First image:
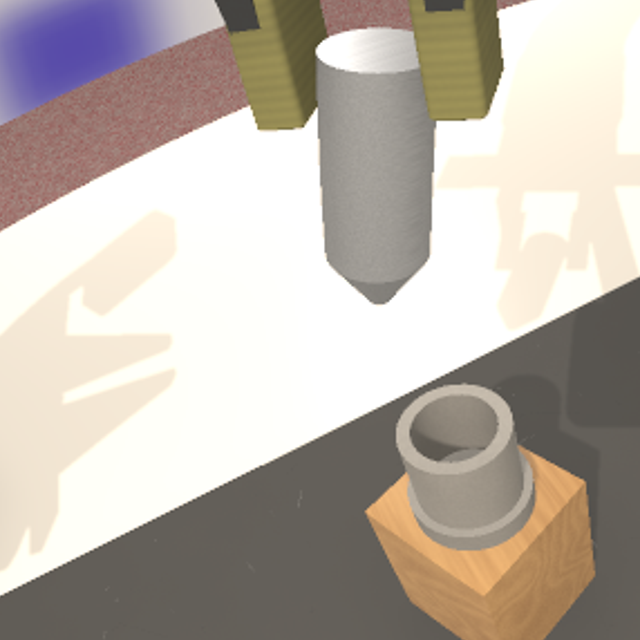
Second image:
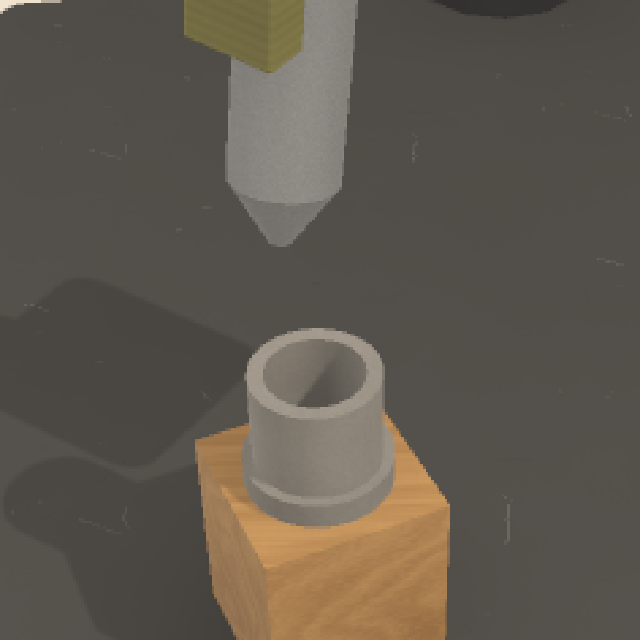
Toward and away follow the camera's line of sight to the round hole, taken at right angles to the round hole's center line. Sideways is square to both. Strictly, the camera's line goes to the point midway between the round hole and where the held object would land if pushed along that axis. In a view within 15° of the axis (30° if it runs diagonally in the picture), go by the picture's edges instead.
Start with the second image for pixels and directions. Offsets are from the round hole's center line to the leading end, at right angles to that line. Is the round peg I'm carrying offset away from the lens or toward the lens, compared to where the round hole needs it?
It's offset toward the lens.

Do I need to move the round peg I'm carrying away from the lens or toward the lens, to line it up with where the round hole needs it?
I need to move it away from the lens.

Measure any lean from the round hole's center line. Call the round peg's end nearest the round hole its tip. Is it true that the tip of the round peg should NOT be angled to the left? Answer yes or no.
yes

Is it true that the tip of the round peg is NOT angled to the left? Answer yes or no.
no

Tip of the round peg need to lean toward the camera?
No

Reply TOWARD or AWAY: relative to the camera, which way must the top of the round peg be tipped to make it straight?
TOWARD

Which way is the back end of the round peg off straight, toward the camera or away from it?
Away from the camera, by 9°.

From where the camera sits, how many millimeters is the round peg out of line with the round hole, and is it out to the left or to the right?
4.7 mm, to the left

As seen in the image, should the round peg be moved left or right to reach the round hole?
Right

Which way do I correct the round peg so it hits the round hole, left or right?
right
